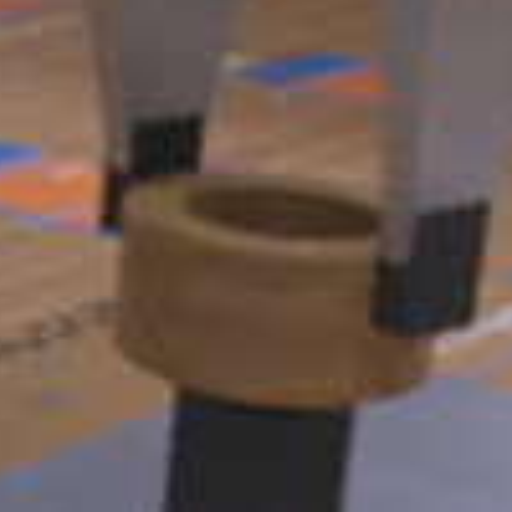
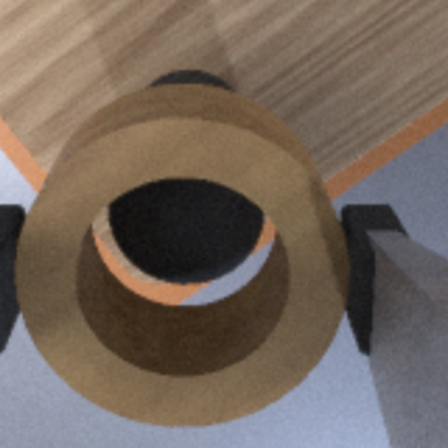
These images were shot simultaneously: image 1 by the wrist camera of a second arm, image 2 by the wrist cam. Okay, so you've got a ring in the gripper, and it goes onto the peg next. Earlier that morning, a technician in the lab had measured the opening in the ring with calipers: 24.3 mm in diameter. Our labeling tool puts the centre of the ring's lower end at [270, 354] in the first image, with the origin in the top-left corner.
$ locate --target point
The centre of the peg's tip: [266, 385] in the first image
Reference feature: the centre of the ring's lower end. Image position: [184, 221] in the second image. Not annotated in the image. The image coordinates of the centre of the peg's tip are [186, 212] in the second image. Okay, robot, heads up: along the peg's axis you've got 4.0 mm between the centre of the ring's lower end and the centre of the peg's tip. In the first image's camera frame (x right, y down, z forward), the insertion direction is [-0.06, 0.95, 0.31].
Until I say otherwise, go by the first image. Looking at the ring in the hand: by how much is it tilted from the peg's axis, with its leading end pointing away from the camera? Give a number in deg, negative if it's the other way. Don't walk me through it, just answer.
0
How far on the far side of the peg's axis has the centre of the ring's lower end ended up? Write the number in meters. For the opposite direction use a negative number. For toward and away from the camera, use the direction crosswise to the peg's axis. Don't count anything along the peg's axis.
0.000
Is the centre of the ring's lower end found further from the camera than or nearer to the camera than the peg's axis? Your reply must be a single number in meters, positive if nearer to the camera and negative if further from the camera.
0.000
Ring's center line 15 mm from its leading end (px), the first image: [284, 231]
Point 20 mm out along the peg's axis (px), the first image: [285, 223]
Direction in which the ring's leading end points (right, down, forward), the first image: [-0.06, 0.95, 0.31]
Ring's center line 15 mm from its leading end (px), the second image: [182, 270]
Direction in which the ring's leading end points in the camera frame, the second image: [0.00, -0.22, 0.97]
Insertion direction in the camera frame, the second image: [0.00, -0.22, 0.97]
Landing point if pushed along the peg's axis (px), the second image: [184, 210]
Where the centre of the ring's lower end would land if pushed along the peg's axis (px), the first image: [266, 386]
